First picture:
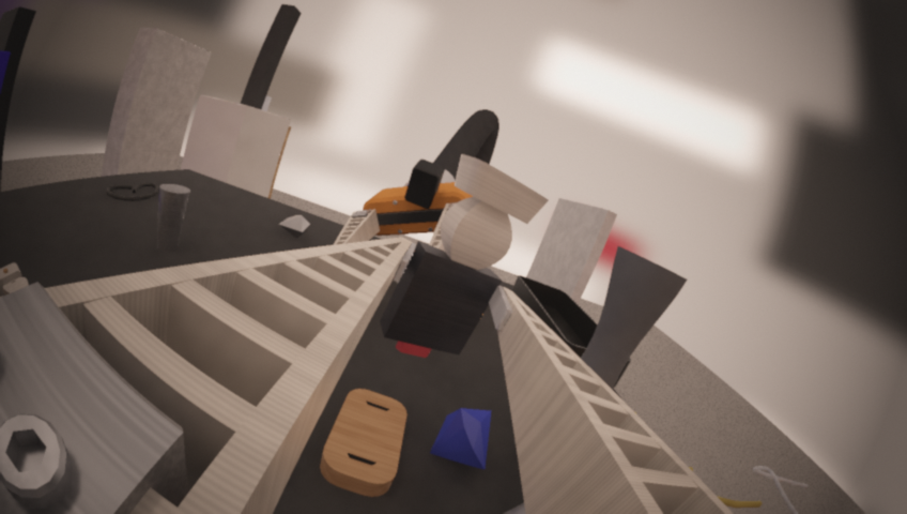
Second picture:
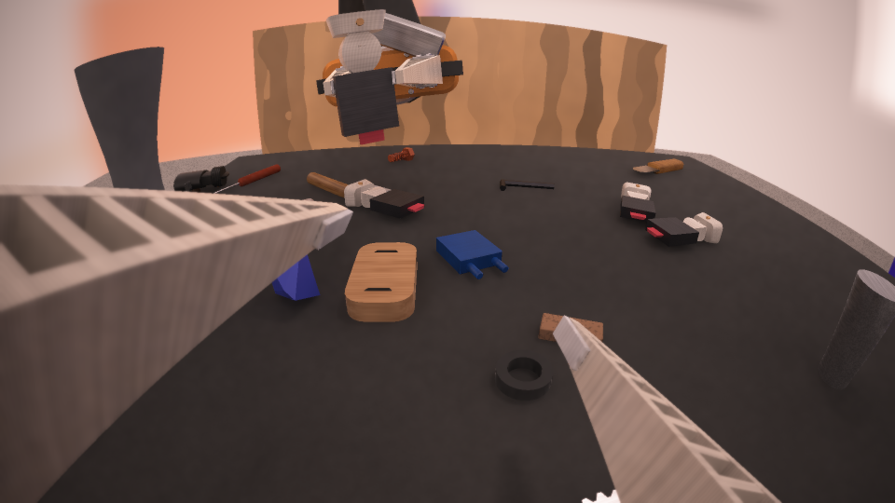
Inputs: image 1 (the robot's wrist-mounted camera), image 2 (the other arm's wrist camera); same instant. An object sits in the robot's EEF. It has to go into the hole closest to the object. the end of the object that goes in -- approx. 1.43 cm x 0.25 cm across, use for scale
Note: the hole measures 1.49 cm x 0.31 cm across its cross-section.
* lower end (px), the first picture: [412, 353]
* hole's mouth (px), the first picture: [361, 459]
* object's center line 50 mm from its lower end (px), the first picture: [474, 235]
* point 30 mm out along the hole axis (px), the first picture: [375, 419]
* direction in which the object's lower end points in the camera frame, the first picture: [-0.45, 0.87, 0.21]
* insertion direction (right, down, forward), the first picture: [-0.35, 0.91, 0.21]
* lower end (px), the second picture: [372, 142]
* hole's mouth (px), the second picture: [386, 251]
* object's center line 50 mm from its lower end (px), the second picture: [359, 54]
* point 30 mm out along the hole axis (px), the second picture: [383, 205]
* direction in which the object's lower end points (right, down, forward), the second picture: [0.09, 0.88, 0.47]
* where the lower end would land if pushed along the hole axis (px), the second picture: [378, 251]
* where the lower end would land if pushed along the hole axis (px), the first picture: [370, 462]
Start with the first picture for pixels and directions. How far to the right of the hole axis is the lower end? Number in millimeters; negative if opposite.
4.7
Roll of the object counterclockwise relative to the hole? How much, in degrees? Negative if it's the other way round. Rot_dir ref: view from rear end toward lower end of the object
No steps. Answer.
21.5
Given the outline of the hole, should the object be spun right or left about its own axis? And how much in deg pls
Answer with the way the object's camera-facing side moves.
left, 21.5°
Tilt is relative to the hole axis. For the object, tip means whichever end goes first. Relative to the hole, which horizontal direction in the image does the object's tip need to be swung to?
Right
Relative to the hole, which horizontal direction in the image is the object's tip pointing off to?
Left
